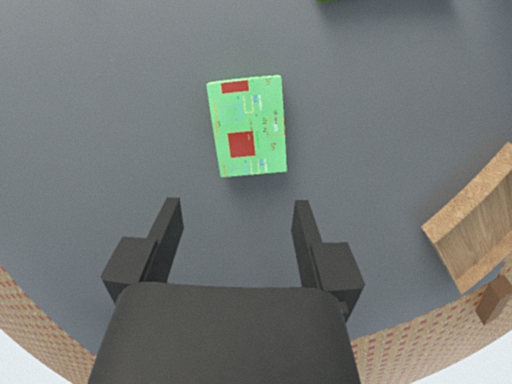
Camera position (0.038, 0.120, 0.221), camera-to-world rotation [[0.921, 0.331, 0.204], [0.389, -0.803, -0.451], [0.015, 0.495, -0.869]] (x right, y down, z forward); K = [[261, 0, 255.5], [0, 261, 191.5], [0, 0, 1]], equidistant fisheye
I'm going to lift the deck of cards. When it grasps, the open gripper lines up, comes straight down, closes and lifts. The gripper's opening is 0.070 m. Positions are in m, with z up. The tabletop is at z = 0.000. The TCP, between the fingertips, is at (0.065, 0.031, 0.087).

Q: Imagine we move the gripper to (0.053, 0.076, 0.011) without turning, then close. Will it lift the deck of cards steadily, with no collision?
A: Yes

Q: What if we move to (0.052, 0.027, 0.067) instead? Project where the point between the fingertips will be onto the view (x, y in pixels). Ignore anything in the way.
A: (218, 196)

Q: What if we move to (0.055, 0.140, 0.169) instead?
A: (369, 9)

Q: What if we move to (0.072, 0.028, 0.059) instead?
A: (246, 198)

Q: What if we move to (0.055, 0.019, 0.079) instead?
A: (217, 217)
